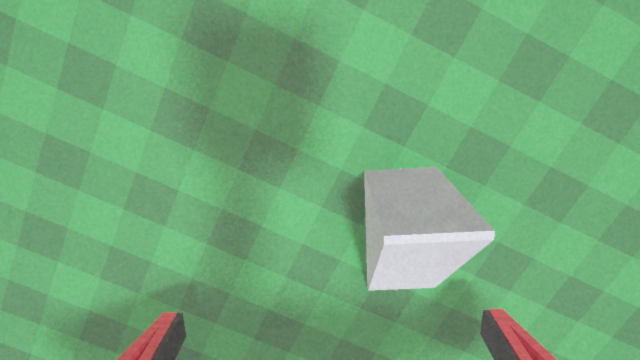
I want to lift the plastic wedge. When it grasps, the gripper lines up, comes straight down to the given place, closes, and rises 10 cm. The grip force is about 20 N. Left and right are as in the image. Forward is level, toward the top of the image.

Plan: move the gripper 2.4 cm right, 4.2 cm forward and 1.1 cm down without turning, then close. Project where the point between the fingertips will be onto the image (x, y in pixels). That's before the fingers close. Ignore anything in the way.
(417, 178)

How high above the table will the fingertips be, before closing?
1.0 cm

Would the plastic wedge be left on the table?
No

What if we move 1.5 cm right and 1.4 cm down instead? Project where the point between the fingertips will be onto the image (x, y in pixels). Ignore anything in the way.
(375, 294)
